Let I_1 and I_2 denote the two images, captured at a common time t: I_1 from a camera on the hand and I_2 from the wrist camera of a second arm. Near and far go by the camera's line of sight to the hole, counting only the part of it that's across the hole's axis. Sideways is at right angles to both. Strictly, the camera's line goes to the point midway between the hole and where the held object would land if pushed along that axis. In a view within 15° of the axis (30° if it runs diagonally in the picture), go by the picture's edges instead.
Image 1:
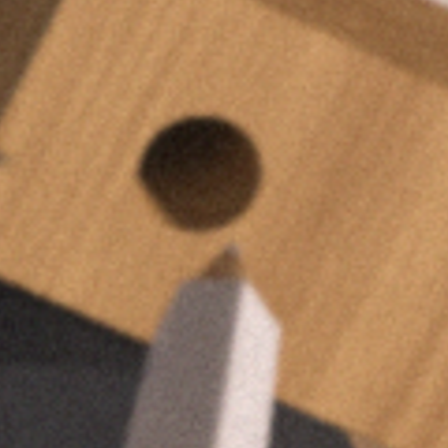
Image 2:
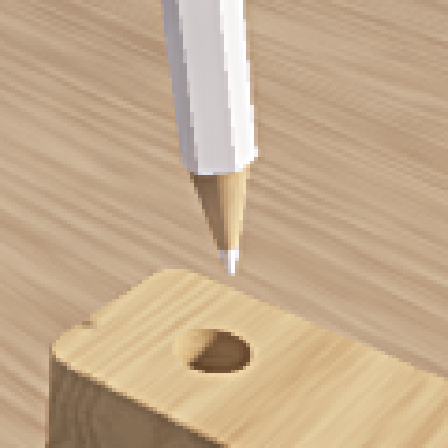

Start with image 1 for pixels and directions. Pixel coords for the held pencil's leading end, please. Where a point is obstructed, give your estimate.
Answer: (232, 247)
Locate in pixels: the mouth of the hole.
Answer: (199, 174)
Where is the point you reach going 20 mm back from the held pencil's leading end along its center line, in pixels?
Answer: (211, 360)
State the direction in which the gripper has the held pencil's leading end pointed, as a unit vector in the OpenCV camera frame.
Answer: [0.22, -0.22, 0.95]
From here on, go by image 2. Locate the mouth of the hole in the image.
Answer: (212, 350)
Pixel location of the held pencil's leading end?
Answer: (230, 273)
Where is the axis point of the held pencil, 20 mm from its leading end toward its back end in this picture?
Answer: (214, 121)
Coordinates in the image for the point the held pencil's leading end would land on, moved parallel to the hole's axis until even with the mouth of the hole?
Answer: (217, 355)
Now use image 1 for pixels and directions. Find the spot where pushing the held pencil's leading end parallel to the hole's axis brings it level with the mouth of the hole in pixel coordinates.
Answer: (208, 185)
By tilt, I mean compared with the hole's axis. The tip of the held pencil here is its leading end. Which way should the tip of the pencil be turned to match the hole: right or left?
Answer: Left
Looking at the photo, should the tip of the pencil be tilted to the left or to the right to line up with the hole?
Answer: To the left.
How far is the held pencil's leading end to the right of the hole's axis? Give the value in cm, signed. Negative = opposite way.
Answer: 0.0
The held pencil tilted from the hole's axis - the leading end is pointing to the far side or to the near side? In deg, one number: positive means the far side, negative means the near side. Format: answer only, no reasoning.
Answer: 6
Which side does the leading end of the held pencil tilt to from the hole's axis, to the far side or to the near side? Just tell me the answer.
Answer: Far side
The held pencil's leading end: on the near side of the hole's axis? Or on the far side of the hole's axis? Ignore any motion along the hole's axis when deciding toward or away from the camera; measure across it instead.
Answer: Far side
